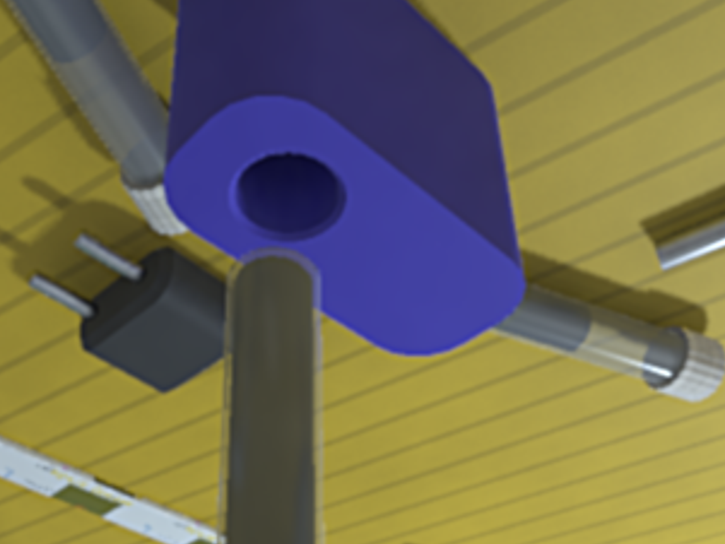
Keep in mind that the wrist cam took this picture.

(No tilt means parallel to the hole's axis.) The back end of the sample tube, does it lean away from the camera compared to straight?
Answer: Yes

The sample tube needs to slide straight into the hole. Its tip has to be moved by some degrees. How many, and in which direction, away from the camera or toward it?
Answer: 3 degrees, away from the camera.

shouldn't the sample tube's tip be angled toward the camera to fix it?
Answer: no

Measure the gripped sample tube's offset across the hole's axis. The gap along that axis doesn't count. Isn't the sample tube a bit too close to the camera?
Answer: Yes

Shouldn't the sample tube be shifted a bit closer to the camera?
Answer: No

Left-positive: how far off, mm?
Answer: 2.1 mm

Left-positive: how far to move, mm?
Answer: -2.1 mm
